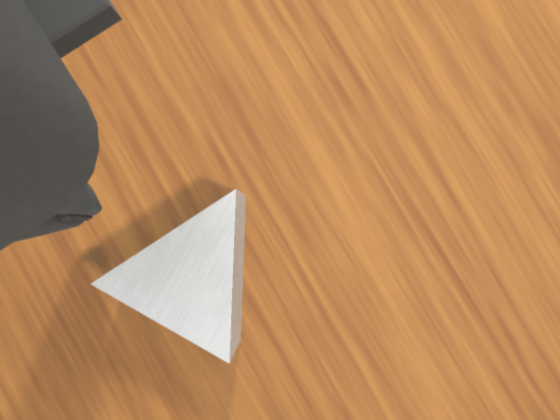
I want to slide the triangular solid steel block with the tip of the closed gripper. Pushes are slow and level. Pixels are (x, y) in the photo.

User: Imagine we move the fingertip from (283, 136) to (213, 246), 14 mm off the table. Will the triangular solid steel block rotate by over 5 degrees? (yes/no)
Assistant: no
